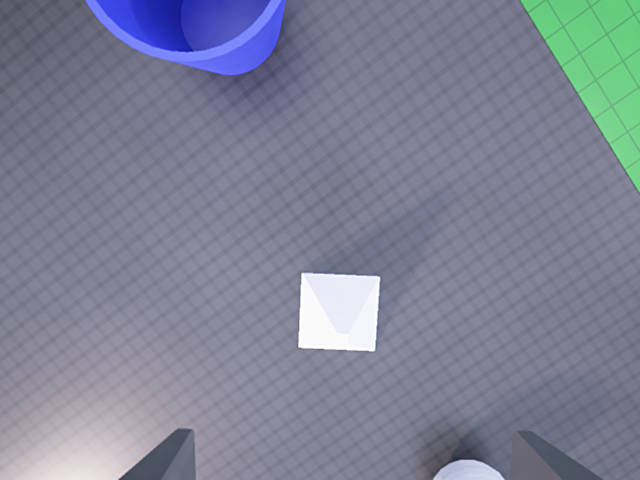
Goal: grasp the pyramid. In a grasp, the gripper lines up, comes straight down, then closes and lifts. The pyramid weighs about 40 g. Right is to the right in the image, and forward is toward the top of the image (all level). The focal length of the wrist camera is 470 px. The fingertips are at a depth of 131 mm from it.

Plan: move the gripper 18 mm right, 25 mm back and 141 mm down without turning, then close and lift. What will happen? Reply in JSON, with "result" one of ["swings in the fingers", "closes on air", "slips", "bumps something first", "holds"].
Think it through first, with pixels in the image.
Open fingertips: [290, 348] and [441, 349]
Their height above the table: 31 mm
Way in: clear.
The fingers overlap it by 16 mm from their tips.
Width at the pads: 21 mm
Once gripped, the pads press on it about 25° from head-on.
Weight: about 40 g
Center of mass: [339, 319], 7 mm horizontally from the middle of where it's gripped
The pads can hold that.
Answer: {"result": "holds"}
